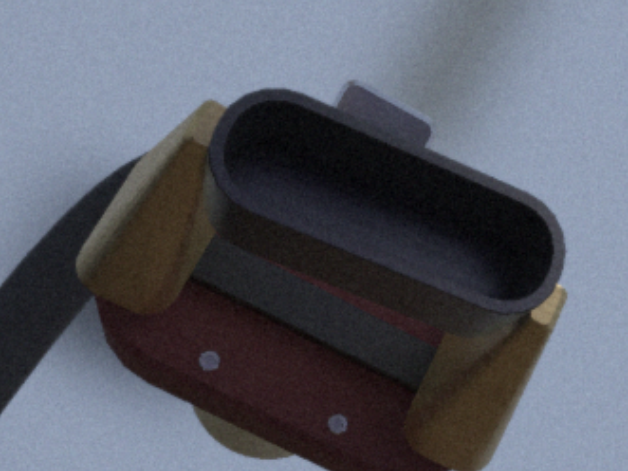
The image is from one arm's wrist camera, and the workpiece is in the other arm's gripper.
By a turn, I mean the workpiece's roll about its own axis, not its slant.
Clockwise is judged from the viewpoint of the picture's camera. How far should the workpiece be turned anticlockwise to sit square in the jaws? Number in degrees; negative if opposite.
-5
